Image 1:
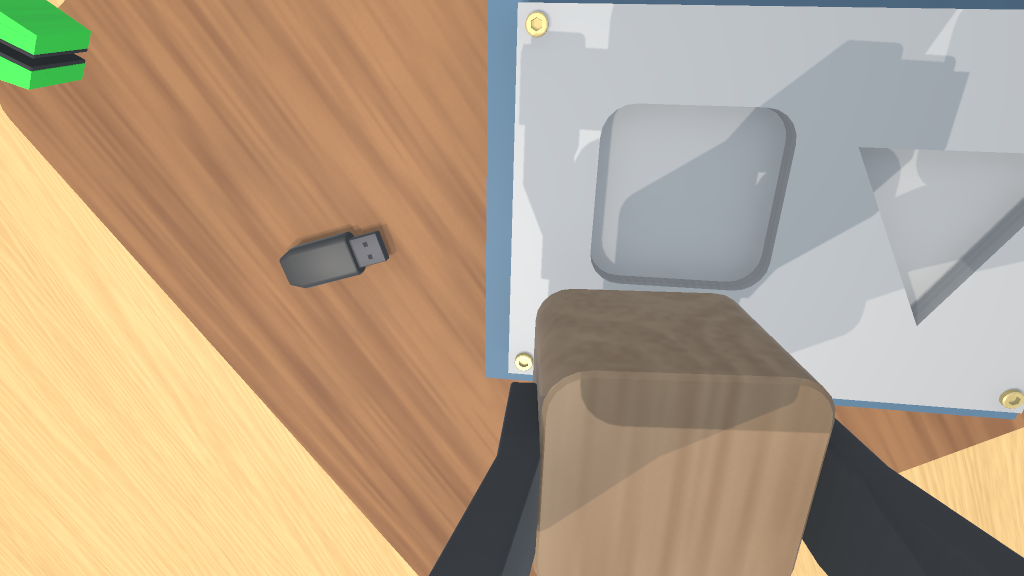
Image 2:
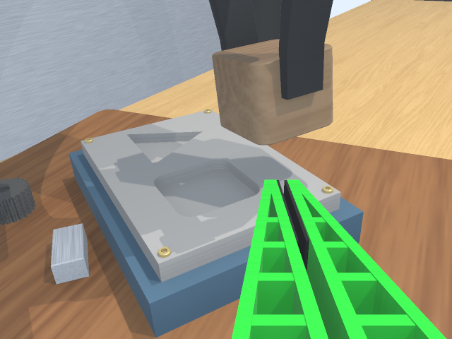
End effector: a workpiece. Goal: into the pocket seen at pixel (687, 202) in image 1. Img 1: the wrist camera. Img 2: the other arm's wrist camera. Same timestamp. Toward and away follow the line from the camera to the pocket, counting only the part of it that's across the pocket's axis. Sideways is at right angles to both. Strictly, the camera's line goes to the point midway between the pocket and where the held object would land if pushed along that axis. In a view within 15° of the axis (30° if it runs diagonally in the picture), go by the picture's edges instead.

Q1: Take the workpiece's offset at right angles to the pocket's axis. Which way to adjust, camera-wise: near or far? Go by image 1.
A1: Near.

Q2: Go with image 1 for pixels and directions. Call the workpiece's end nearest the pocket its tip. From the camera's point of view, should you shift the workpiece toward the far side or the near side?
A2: The near side

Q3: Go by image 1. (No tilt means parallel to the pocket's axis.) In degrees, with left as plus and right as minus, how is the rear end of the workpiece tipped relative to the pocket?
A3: -5°

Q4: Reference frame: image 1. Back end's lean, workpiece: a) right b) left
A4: a

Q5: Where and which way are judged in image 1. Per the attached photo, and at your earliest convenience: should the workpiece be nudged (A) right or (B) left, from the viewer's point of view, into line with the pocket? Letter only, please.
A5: A

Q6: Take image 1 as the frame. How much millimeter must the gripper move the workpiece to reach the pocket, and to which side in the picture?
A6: 33.4 mm to the right

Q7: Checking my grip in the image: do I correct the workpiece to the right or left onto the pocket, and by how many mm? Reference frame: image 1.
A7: Right, 33.4 mm
